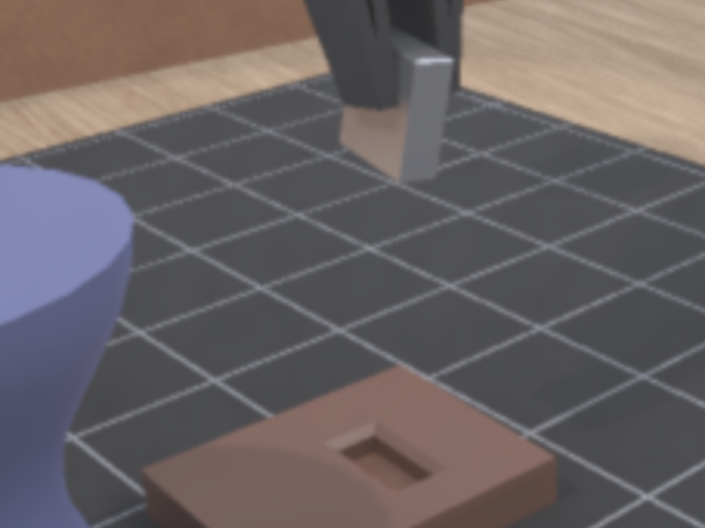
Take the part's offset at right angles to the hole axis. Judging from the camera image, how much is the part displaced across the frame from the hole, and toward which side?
5.3 mm toward the right
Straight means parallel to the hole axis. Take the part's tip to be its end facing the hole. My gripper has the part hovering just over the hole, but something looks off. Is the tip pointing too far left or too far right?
Too far left.
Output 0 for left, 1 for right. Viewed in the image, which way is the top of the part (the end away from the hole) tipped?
1
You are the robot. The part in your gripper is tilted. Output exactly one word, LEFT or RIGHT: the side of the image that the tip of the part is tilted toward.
LEFT
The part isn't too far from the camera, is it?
Yes, it is.
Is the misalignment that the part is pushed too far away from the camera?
Yes
